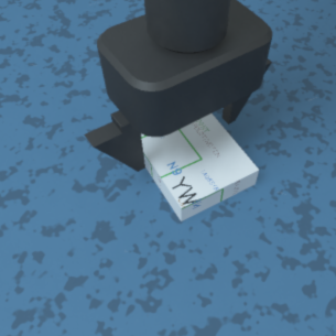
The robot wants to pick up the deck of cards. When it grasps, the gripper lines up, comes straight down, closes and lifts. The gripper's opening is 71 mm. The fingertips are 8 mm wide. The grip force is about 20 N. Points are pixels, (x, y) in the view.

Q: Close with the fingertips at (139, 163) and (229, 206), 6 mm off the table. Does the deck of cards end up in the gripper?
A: No.
